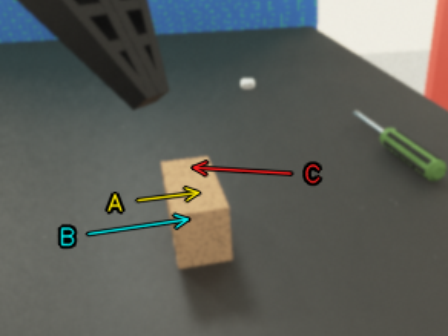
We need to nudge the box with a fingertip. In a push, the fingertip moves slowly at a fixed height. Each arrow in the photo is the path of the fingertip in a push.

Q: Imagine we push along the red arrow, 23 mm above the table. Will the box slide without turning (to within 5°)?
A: No
